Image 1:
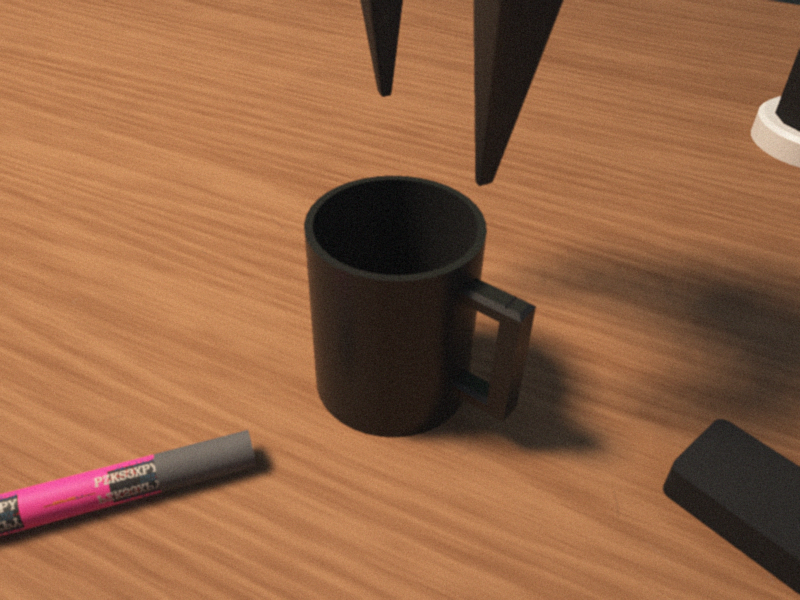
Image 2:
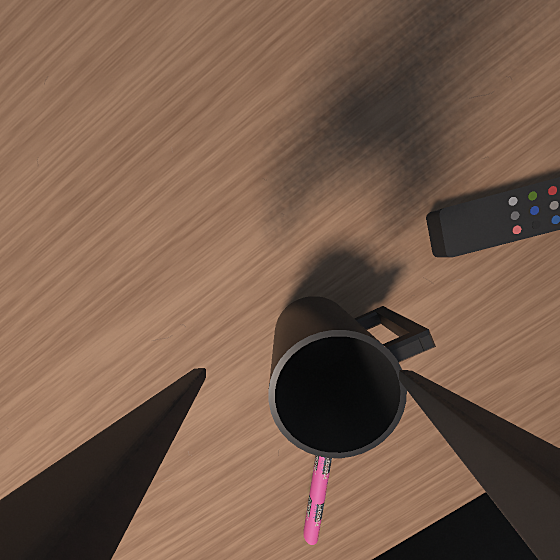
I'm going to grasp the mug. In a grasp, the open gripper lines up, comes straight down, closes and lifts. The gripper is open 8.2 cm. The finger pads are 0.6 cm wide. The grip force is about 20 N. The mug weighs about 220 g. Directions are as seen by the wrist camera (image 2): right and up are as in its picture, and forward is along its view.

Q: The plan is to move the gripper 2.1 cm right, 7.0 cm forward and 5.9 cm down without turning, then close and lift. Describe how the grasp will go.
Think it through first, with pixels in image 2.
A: Open fingertips: (265, 411) and (375, 412)
Their height above the table: 5.4 cm
Way in: clear.
The fingers overlap it by 3.9 cm from their tips.
They meet a corner or a slope.
That's too steep for friction to hold.
Answer: It slips out as the fingers close.

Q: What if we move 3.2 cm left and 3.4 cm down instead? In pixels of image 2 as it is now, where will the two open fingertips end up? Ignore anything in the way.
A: (130, 452) and (322, 455)

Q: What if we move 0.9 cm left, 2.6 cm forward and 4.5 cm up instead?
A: (205, 270) and (356, 270)

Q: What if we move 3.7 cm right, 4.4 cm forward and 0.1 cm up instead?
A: (288, 342) and (419, 343)

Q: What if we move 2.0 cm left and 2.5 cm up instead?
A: (158, 314) and (351, 316)

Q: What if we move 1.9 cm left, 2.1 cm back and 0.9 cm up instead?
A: (125, 374) and (375, 376)

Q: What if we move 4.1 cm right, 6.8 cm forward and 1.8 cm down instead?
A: (292, 358) and (403, 359)

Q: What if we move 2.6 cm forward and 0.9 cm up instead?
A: (222, 335) and (372, 337)
